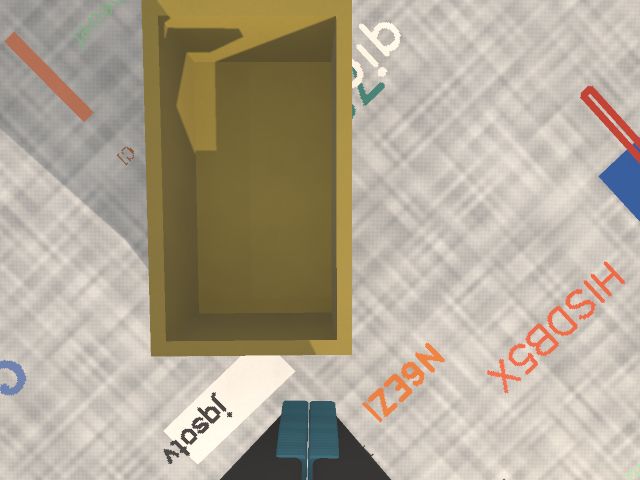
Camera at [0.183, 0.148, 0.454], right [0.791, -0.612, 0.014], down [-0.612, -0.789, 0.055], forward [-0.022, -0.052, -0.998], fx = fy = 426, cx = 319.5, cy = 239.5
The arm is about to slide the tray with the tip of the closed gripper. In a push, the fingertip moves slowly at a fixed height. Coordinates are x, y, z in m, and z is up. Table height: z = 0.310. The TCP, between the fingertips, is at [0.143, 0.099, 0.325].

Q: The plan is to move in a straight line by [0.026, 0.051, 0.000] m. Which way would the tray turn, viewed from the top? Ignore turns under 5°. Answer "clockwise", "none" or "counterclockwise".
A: none
